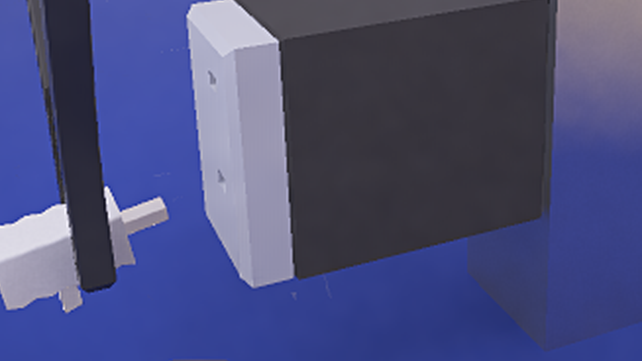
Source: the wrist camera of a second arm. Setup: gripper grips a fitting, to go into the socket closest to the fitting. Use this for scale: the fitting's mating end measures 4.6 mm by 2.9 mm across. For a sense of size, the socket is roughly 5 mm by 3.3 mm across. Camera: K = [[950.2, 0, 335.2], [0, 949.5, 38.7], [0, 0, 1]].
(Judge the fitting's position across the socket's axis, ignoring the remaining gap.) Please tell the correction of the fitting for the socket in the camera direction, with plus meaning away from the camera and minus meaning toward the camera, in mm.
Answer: +3.3 mm

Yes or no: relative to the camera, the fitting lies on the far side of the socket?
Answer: No

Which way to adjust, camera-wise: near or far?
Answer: Far.

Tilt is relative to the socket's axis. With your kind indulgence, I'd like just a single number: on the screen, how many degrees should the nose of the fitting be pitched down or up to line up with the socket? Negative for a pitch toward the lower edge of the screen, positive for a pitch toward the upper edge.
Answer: -8°

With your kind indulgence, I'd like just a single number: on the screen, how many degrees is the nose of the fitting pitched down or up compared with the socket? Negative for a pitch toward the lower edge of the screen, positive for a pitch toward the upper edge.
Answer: +8°

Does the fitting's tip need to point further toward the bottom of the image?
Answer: Yes

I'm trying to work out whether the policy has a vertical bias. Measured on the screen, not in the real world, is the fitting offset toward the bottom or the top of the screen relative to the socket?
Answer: Bottom

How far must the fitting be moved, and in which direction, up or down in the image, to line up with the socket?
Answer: 2.7 mm up

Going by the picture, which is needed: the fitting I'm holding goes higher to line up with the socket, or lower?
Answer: higher
